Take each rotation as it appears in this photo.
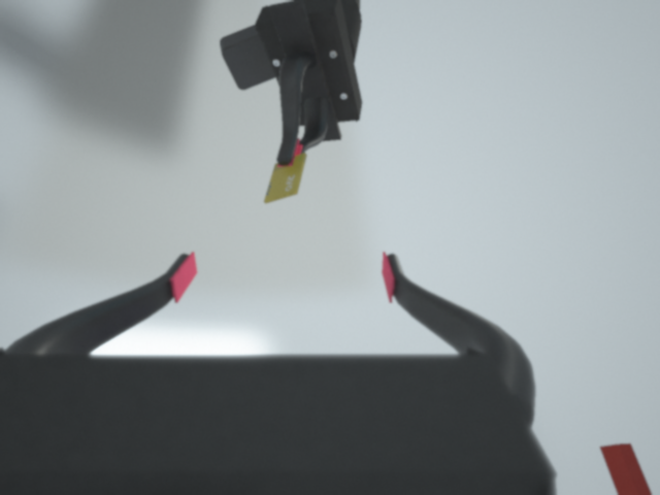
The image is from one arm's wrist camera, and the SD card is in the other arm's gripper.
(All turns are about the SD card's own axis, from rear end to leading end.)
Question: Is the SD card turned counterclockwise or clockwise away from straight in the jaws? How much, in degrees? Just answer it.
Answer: Counterclockwise, 17°

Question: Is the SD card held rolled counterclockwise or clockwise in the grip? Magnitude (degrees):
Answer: Counterclockwise, 17°
